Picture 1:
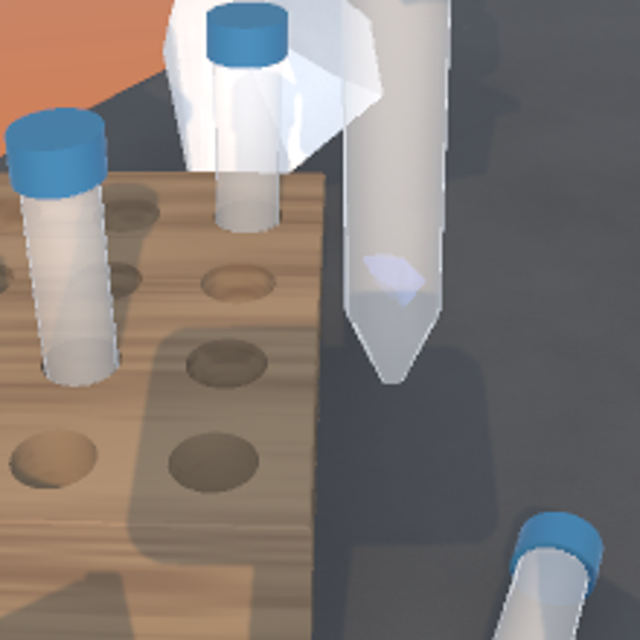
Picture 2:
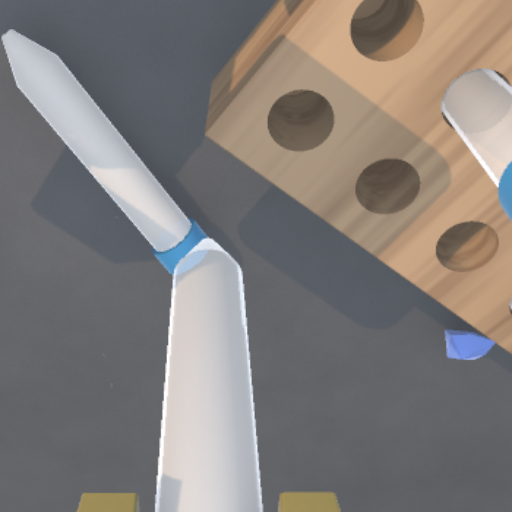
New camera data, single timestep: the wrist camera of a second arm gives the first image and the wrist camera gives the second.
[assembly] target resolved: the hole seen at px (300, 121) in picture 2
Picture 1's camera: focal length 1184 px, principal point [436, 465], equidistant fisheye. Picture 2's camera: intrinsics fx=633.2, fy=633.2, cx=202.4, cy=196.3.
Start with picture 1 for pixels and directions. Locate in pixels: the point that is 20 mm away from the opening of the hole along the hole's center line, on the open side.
[207, 372]

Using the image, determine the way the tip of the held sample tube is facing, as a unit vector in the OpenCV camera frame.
[-0.03, 0.77, 0.64]

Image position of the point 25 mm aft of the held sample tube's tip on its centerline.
[393, 244]

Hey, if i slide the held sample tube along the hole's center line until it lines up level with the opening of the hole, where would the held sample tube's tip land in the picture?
[385, 480]

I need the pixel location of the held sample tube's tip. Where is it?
[392, 377]

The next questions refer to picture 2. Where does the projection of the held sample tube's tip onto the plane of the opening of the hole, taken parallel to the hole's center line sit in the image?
[212, 197]

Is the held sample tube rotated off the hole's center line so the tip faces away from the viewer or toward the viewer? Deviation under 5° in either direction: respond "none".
none

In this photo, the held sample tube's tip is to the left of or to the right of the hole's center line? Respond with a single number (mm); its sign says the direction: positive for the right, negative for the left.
-23

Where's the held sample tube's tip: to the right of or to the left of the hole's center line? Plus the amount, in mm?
23 mm left

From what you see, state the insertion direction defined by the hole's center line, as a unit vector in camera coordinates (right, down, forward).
[0.06, -0.49, 0.87]

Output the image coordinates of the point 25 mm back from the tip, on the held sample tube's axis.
[208, 312]

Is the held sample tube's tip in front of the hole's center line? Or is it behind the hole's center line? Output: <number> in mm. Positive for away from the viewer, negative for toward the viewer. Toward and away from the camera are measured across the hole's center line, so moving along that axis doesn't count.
21

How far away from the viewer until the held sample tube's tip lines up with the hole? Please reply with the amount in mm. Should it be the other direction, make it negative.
-21

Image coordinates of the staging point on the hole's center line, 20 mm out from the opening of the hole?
[307, 156]

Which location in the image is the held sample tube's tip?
[207, 244]

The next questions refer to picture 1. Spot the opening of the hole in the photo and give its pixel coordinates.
[213, 461]

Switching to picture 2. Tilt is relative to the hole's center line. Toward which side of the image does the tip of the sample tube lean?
Left

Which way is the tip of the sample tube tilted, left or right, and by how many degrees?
Left, 3 degrees

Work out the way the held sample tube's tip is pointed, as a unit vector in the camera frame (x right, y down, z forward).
[0.00, -0.47, 0.88]

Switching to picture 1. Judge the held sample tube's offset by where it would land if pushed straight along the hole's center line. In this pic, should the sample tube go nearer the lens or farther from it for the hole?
Farther

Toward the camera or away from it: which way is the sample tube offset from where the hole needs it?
Toward
